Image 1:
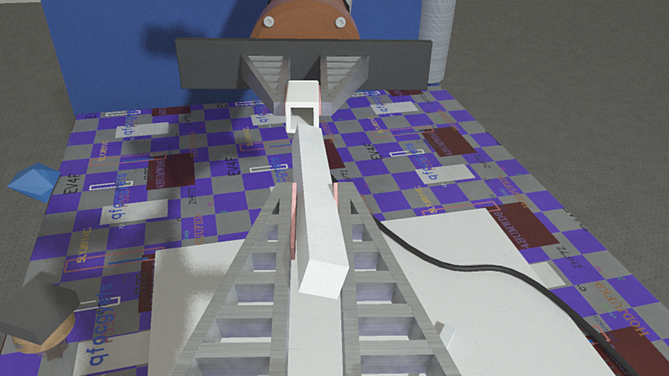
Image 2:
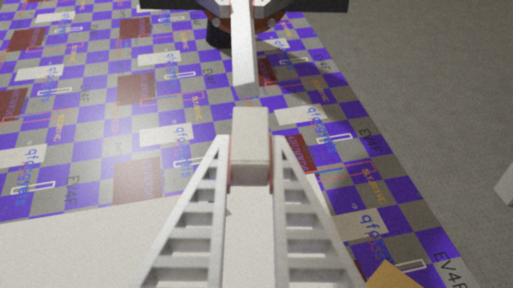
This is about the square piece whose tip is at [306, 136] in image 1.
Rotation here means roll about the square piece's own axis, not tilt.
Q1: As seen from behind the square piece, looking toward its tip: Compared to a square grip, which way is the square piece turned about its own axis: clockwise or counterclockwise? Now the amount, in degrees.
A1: clockwise, 16 degrees
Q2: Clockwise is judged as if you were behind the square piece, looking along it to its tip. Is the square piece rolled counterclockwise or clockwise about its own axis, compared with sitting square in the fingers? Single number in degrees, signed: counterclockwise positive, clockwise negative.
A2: -16
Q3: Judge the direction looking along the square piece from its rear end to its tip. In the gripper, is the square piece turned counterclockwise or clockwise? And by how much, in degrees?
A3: clockwise, 16 degrees
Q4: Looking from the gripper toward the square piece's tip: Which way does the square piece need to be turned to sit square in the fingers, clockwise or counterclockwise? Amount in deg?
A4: counterclockwise, 16 degrees
